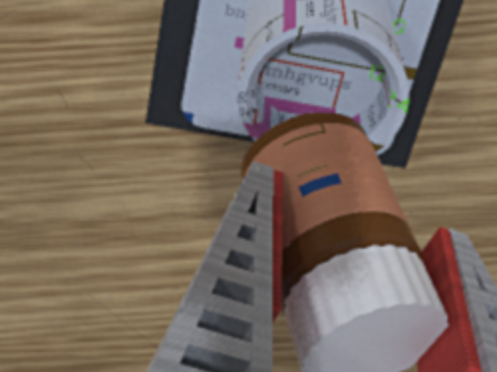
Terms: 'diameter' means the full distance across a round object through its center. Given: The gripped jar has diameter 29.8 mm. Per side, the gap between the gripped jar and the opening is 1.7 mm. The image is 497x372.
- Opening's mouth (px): (323, 99)
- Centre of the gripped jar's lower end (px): (302, 152)
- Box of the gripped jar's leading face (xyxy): [247, 112, 356, 190]
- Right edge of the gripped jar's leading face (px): (356, 139)
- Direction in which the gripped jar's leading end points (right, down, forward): [-0.27, -0.63, 0.73]
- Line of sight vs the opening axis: 32°
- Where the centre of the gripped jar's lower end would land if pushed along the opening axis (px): (302, 114)
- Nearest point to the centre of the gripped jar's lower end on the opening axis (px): (325, 137)
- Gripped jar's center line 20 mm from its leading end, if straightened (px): (304, 211)
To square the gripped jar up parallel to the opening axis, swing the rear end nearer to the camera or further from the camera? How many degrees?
14° nearer
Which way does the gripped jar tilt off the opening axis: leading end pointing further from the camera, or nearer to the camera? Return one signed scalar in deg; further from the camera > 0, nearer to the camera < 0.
-14
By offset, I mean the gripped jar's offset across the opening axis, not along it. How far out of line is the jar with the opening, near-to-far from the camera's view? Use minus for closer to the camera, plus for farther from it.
+4.0 mm
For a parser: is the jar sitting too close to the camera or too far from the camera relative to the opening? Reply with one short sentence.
It is too far from the camera.
